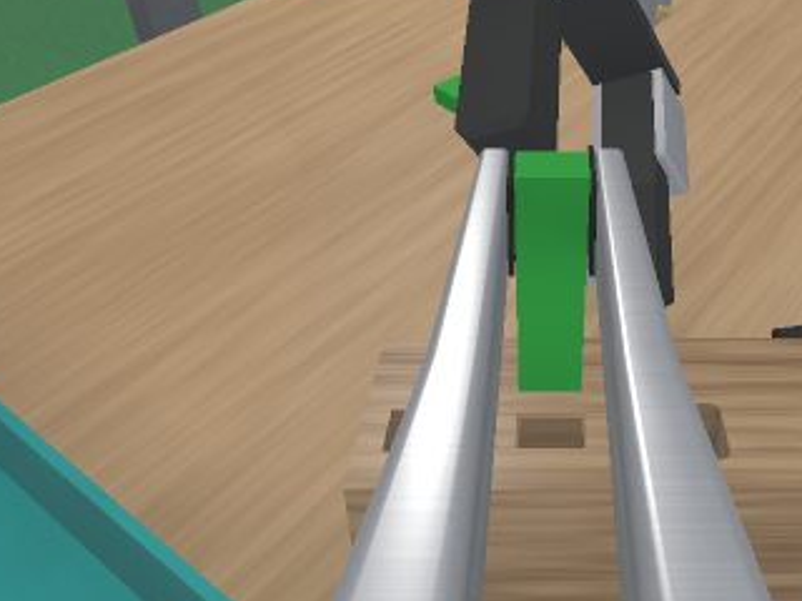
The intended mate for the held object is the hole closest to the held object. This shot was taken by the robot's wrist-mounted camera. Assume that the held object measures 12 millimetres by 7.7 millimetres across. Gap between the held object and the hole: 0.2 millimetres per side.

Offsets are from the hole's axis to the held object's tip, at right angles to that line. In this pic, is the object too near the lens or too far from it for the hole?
Too far

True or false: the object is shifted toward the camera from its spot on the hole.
False

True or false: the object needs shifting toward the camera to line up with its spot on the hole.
True

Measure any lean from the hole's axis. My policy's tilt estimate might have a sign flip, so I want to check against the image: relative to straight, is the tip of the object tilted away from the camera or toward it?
The tip is tilted away from the camera.

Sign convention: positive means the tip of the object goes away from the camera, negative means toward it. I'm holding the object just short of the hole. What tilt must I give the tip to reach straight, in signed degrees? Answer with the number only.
-8

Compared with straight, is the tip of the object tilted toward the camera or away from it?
The tip is tilted 8° away from the camera.
